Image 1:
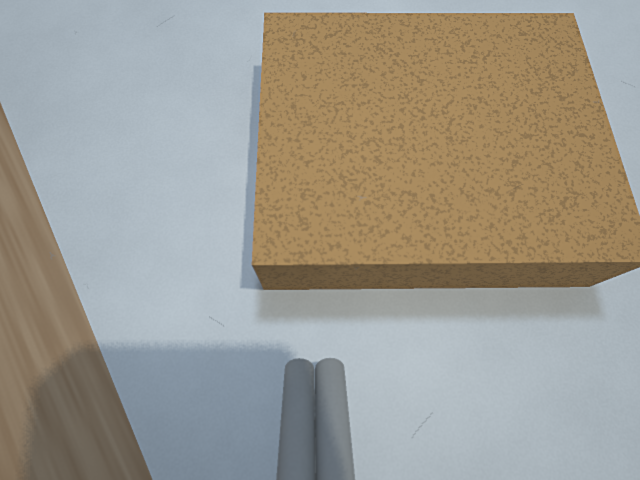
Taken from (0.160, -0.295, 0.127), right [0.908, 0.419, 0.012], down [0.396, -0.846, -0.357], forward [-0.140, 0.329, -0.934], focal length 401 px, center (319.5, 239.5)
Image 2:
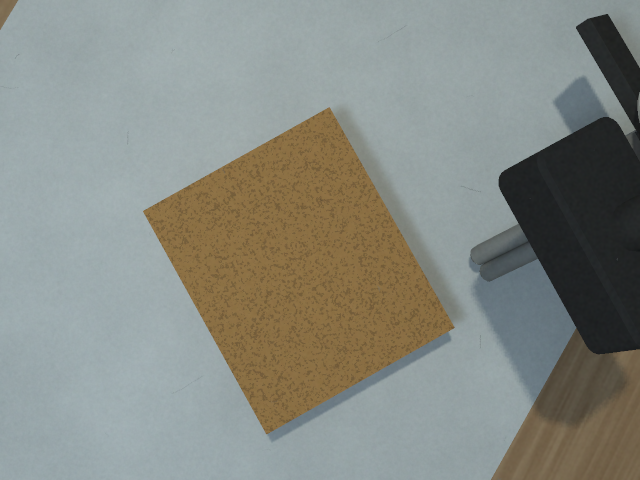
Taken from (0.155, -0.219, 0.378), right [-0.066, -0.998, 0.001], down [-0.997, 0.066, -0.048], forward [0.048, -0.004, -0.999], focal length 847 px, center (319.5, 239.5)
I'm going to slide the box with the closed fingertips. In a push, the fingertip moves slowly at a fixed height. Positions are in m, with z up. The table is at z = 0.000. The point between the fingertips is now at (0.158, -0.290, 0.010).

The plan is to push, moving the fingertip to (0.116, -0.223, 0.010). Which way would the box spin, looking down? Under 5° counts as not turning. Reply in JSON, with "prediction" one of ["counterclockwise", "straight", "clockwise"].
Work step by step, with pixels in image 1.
The push goes from (314, 372) to (286, 132).
In image 1, it goes mostly up.
The center of mass is at (423, 147). Projected to the push's height, it's at (421, 153).
The push's line passes left of the center of mass.
Pushing up, left of the center of mass, turns it clockwise.
Answer: {"prediction": "clockwise"}
